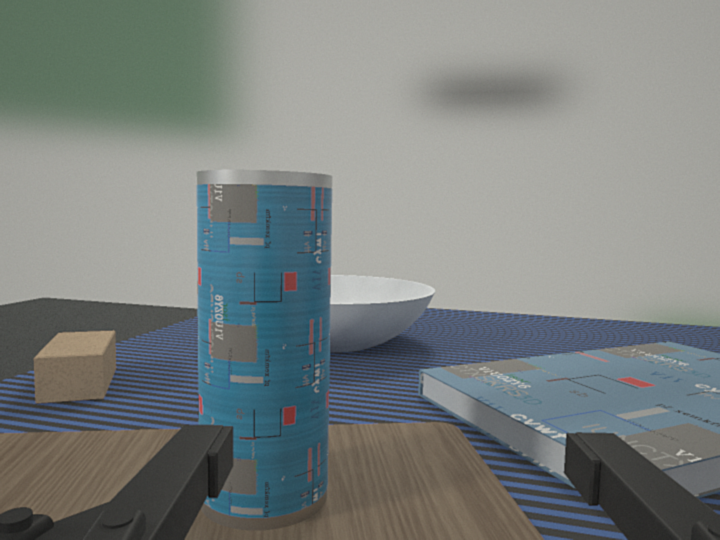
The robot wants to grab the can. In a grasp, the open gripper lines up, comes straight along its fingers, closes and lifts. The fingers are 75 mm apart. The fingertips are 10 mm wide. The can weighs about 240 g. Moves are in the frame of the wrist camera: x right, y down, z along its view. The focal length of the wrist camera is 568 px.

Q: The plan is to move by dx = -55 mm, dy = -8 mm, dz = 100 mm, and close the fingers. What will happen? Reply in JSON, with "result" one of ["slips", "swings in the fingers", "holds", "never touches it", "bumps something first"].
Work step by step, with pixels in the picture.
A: Open fingertips: (151, 348) and (337, 352)
Their height above the table: 63 mm
Way in: clear.
The fingers overlap it by 22 mm from their tips.
Width at the pads: 51 mm
Once gripped, the pads press on it about 15° from head-on.
Weight: about 240 g
Center of mass: (265, 339)
The pads can hold that.
Answer: {"result": "holds"}

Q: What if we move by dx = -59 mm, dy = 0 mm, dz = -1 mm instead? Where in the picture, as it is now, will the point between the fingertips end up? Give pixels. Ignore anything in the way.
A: (136, 450)

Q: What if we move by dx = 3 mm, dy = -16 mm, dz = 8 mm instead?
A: (408, 372)
